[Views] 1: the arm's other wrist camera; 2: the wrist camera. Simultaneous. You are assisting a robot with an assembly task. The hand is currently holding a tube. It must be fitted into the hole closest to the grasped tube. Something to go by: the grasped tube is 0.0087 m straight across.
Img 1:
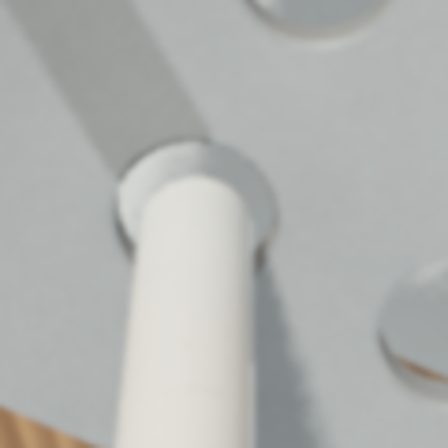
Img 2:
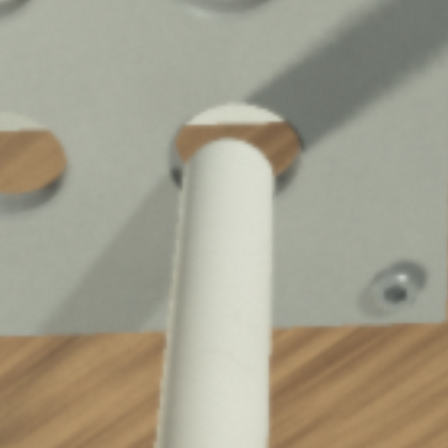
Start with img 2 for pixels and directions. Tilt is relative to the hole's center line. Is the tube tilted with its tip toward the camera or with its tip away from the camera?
It's tilted 3° with its tip away from the camera.

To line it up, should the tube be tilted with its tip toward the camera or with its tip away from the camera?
Tilt it 3° with its tip toward the camera.

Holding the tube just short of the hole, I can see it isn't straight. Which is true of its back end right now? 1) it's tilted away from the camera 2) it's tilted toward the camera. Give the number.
2

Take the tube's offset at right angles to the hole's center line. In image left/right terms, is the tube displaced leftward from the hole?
Yes
